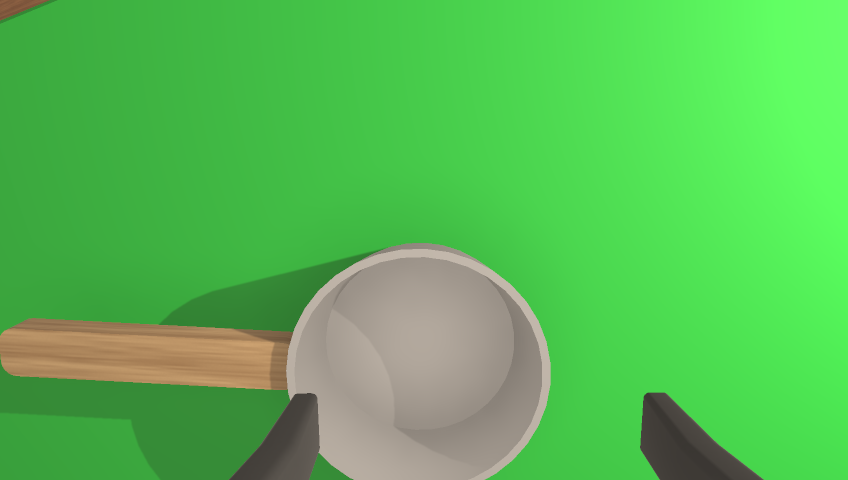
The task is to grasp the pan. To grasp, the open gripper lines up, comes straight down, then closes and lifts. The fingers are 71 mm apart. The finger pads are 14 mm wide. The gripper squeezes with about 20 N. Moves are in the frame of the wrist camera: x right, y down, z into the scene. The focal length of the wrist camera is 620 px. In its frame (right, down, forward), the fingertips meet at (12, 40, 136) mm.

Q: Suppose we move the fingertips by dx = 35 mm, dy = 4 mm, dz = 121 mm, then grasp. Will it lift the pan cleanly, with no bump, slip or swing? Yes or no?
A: No

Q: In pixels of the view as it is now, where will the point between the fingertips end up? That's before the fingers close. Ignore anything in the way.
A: (537, 346)
